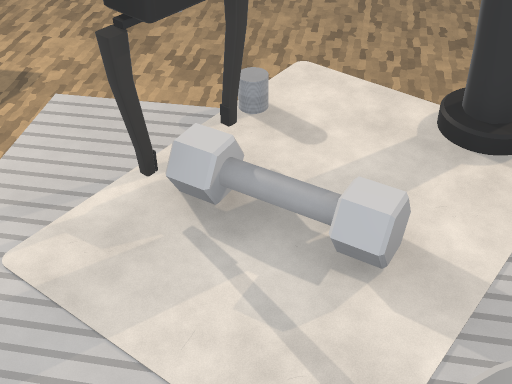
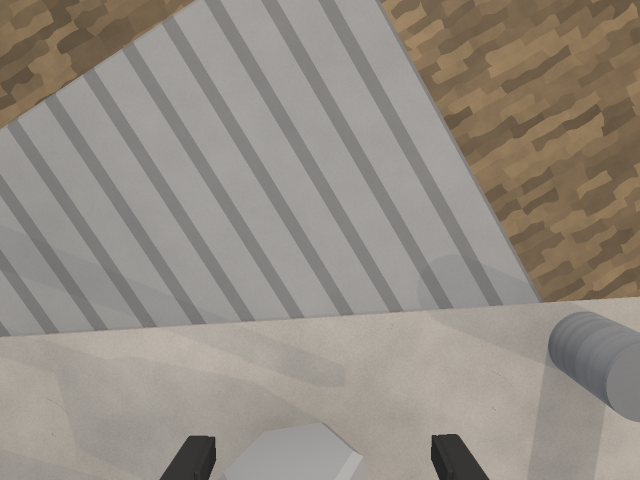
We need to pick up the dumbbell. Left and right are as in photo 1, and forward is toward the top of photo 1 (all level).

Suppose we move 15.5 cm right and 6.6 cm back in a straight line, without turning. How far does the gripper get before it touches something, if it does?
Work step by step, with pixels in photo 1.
Path of the gripper's tip: (191, 145) to (390, 194)
Height above the table: 2.5 cm to 2.5 cm
After 0.7 cm, a finger hits the dumbbell at (166, 172).
Answer: About 0.7 cm
